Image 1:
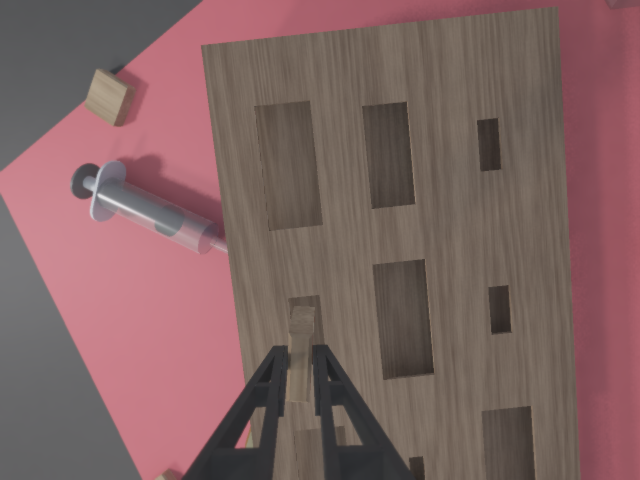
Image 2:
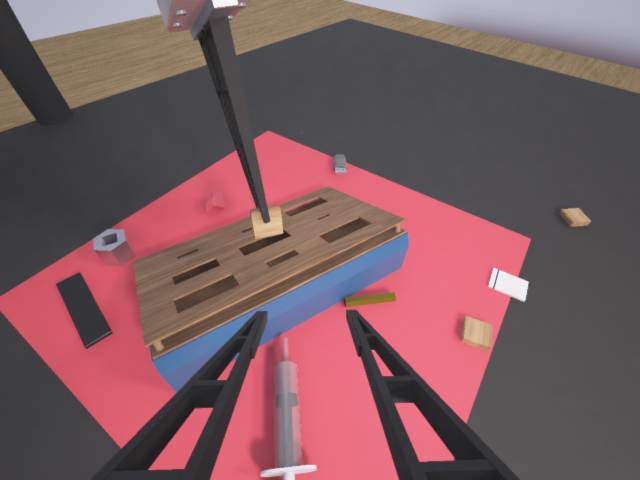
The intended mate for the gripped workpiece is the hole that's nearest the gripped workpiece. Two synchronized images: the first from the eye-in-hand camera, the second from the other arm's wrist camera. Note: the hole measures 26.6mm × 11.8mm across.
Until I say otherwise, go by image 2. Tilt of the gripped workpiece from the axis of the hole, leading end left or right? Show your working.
Leading end at [268, 235]
10 mm back along its center line: [266, 223]
If it were straight, that would be at [265, 223]
The difference has a component of 1.7 px right
At about 1.36 px/mm, that's 1.7 / 1.36 = 1.2 mm
Its back end leans asin(1.2 / 10) = 7° that way, so its leading end points left
=> Left
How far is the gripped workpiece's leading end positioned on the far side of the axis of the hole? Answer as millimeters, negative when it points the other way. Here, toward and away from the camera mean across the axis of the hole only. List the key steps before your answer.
Image 2: leading end at [268, 235], hole at [281, 257]
Image 1: leading end at [303, 336], hole at [307, 330]
Let g be the gap along the axis, d the offset away from image 2's camera, and s the offset to the right in image 2
s ≈ -5.2 mm
In image 2 it looks 19.1 mm out along the axis: 0.86 g + 0.52 d + 0.01 s = 19.1
In image 1 it looks -1.4 mm across the axis (right is positive): 0.99 d - 0.13 s = -1.4
Solving: g = 23.5 mm, d = -2.1 mm
=> -2.1
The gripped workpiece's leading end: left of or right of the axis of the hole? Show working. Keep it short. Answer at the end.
Leading end at [268, 235], hole at [281, 257]
Gap along the axis ≈ 23.6 mm
Pushed straight in, it lands at [275, 260]
Its miss has a component of 6.6 px left
Scale that way ≈ 1.27 px/mm
Offset = 6.6 / 1.27 = 5.2 mm
=> Left
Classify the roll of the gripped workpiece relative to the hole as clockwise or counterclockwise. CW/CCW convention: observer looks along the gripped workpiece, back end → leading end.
Clockwise
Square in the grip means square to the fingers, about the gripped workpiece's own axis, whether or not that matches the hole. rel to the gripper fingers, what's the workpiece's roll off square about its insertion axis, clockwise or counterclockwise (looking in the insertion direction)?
clockwise
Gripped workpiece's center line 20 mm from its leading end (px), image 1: [299, 365]
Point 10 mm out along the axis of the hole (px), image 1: [307, 339]
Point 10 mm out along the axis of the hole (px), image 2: [279, 247]
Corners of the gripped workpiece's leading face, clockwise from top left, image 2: [255, 236], [280, 231], [281, 233], [256, 239]
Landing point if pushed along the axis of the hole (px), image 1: [304, 316]
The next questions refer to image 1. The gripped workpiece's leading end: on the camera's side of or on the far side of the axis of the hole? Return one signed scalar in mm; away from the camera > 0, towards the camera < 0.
-5.4
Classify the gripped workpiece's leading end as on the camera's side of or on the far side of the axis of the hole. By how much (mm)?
Camera's side, 5.4 mm
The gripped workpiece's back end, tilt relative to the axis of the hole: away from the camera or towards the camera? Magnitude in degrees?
Away, 7°
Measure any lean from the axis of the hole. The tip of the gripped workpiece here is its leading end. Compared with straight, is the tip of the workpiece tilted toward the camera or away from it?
The tip is tilted 7° toward the camera.
